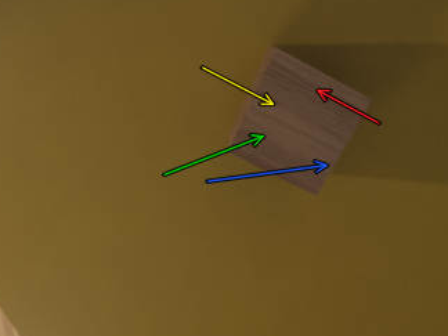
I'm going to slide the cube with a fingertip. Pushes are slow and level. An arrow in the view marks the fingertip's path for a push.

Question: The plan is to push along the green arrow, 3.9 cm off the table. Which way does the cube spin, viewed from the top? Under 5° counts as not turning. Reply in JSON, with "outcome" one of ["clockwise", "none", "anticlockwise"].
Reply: {"outcome": "none"}
